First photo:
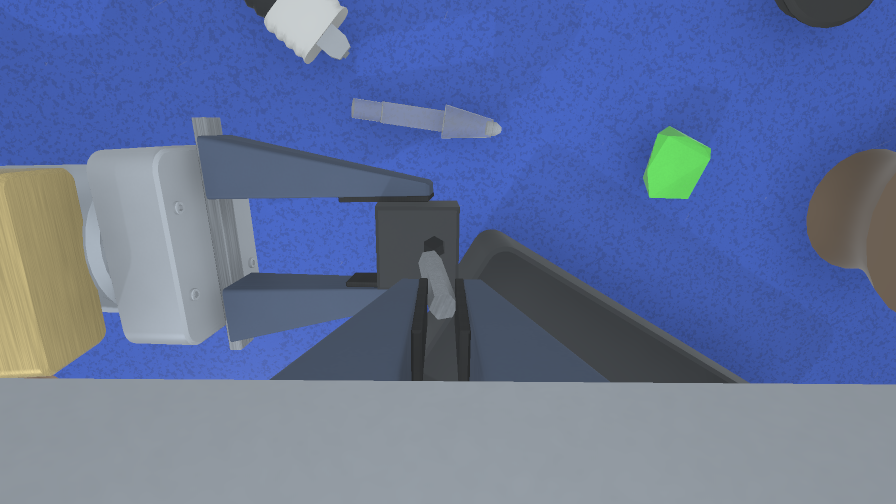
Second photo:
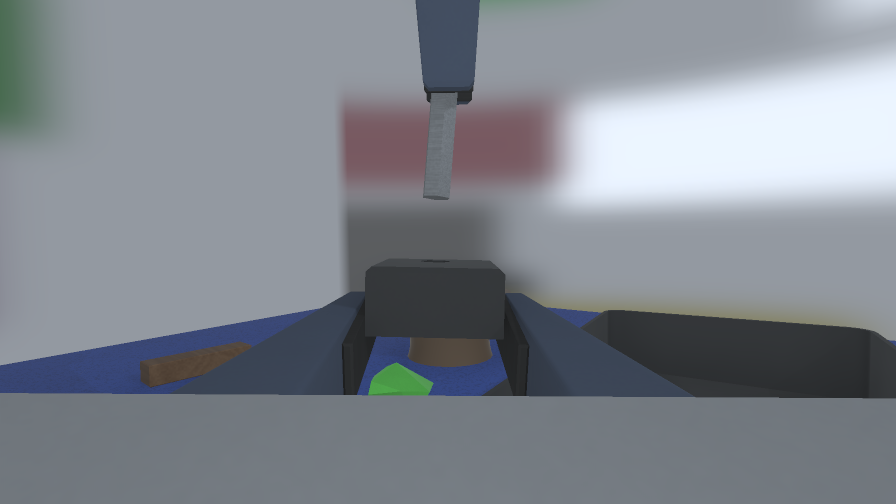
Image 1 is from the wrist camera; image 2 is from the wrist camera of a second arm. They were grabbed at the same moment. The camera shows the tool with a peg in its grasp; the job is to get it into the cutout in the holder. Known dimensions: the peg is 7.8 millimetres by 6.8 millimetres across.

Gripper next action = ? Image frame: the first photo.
Swing the peg's rear end 5° to the left and 4° nearer to the camera, pivoting on its tip. Roll it 22° anticlockwise, as seen from its rear end. Move the peg 1.8 mm to the right. Then push it straight in.
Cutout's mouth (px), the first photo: [434, 247]
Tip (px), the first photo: [429, 260]
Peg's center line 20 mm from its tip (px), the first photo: [436, 284]
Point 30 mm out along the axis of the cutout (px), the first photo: [436, 273]
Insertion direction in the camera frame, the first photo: [-0.05, -0.27, 0.96]
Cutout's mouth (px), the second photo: [435, 261]
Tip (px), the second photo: [436, 197]
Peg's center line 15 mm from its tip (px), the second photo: [440, 142]
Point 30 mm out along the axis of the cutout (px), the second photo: [437, 150]
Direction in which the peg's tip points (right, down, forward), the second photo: [-0.08, 1.00, -0.03]
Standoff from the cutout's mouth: 17.1 mm
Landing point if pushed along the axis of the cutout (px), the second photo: [434, 261]
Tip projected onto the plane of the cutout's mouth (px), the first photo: [429, 247]
